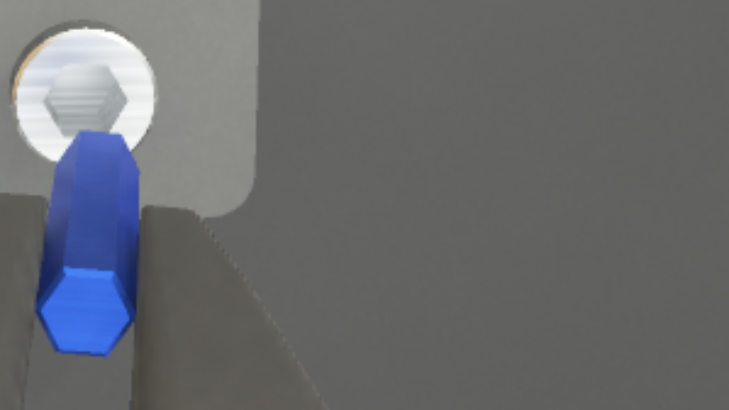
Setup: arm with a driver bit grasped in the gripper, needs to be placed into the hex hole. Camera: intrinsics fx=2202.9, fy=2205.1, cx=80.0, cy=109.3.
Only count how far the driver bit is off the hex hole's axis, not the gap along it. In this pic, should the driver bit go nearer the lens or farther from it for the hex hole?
Nearer
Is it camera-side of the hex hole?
No.
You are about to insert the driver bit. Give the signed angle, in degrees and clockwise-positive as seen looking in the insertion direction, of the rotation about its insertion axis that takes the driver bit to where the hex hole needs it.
-4.5°
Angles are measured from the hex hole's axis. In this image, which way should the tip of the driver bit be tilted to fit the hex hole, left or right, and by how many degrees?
Left, 5.9 degrees
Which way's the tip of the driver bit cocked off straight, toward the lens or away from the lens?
Away
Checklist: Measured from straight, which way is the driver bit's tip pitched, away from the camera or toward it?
The tip is pitched 4.2° away from the camera.
